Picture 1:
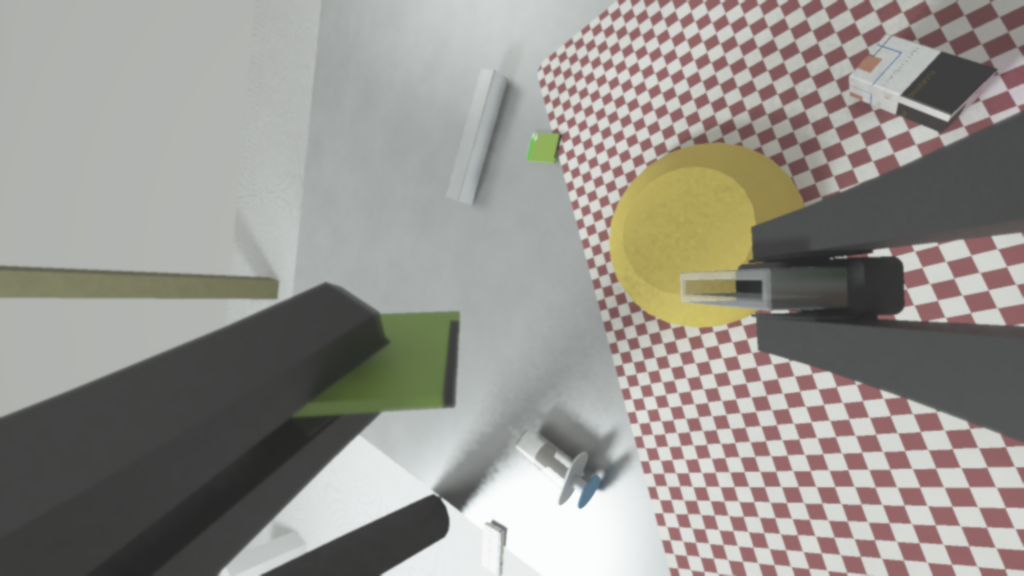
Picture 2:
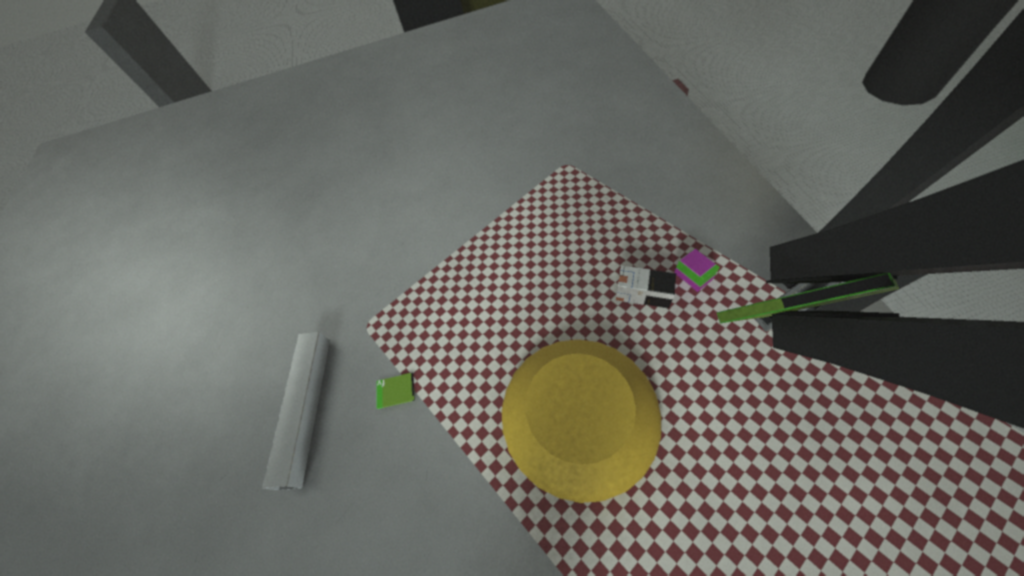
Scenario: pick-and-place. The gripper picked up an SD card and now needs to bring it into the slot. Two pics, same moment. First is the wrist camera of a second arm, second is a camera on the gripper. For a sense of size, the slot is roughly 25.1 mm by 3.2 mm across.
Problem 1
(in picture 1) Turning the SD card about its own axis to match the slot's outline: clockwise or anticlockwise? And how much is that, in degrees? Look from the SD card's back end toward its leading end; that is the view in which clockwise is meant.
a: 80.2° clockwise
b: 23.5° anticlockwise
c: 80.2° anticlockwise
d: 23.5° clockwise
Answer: b
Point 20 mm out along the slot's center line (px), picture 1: (617, 291)
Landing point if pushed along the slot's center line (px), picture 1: (753, 338)
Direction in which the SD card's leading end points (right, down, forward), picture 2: [0.70, 0.02, 0.71]
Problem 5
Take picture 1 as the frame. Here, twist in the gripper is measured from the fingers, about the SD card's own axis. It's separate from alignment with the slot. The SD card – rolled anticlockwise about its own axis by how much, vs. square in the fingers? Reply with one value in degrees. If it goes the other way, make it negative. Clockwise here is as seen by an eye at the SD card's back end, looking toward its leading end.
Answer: 14.7
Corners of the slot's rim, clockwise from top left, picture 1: (683, 280), (760, 279), (760, 299), (683, 294)
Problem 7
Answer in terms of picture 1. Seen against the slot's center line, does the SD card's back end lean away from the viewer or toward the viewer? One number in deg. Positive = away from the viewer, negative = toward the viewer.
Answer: 0.0
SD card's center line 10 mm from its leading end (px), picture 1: (394, 354)
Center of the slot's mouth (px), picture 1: (716, 288)
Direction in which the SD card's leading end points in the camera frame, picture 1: [1.00, -0.03, 0.09]
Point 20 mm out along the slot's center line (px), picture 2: (782, 298)
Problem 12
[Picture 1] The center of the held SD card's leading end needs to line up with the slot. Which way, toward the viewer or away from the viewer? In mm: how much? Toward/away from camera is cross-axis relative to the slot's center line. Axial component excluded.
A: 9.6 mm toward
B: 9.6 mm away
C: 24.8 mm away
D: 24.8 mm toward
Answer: B
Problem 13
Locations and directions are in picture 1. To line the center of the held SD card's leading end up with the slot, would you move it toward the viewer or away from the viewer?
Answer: Away
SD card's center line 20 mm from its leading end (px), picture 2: (807, 300)
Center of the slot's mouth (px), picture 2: (796, 298)
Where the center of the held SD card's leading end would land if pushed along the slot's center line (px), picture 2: (849, 298)
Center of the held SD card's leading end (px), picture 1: (458, 351)
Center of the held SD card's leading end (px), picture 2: (824, 299)
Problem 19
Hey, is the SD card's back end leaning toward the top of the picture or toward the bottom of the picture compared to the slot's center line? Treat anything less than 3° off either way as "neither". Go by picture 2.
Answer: neither
